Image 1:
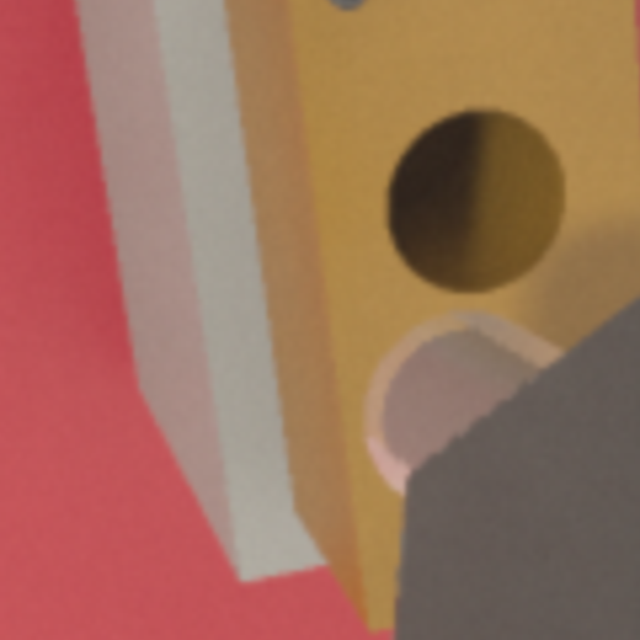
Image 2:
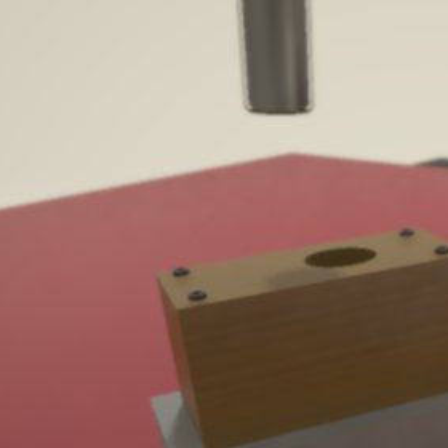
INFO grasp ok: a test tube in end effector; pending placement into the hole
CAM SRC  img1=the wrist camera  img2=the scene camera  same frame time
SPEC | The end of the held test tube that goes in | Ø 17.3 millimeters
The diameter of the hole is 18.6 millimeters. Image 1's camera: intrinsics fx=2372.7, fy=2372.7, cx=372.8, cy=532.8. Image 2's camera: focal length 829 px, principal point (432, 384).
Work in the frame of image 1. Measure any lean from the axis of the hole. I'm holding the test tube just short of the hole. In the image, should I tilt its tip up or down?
Up
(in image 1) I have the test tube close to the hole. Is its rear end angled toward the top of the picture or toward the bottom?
Top
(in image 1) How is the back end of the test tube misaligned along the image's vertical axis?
Tilted up
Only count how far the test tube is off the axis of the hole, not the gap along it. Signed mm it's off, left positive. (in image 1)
12.2 mm
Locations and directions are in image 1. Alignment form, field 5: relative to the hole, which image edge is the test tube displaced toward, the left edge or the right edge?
Left edge
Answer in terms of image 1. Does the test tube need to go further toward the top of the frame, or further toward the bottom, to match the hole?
Further toward the top
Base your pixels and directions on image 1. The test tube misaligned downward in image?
Yes
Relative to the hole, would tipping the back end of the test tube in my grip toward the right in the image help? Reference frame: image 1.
No
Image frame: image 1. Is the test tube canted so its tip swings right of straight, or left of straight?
Left
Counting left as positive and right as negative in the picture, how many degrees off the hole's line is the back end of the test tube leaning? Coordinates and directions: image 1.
-3°
